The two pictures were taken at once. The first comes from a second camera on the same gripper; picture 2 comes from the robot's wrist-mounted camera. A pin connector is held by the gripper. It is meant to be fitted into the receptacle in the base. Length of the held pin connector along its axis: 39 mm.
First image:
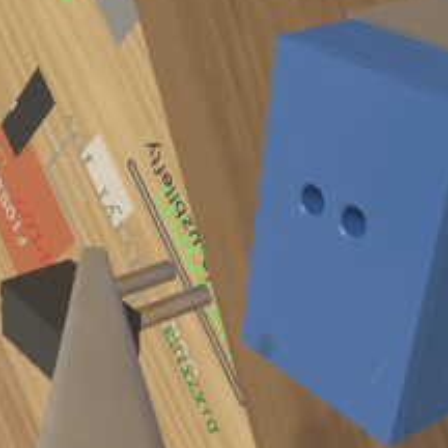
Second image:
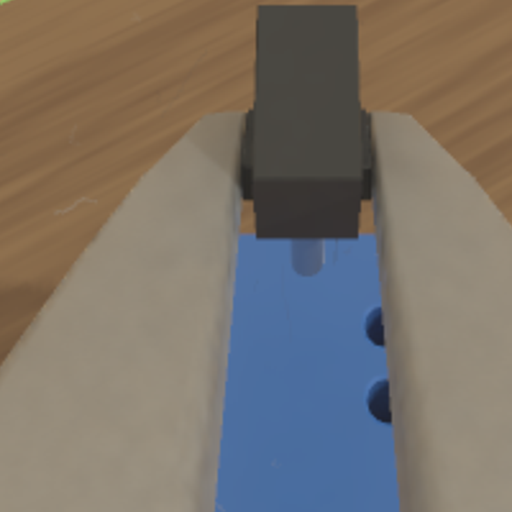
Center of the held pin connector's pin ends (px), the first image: (186, 282)
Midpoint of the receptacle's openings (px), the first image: (330, 211)
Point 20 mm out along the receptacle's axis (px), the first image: (260, 236)
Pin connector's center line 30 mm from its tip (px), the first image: (68, 324)
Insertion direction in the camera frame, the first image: [0.83, -0.29, 0.48]
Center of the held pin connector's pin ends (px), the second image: (307, 222)
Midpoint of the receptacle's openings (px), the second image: (387, 361)
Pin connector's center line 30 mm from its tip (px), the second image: (307, 121)
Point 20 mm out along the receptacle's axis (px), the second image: (394, 315)
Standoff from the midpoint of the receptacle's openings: 29.9 mm
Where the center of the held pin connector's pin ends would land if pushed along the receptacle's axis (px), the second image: (307, 300)
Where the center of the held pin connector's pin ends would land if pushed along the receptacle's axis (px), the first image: (289, 244)
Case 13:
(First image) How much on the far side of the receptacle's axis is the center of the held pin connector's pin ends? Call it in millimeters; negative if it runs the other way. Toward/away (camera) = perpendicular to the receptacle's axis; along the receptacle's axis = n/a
+16.1
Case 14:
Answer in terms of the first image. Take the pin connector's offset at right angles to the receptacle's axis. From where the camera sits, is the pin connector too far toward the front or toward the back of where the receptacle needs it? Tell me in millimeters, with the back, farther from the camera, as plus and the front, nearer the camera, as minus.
+16.1 mm
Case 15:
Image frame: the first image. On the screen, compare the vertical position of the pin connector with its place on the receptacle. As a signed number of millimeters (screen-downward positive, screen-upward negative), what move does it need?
-3.8 mm
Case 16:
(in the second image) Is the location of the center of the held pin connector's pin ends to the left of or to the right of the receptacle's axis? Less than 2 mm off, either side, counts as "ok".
Left
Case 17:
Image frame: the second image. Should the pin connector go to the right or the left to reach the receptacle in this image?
The right
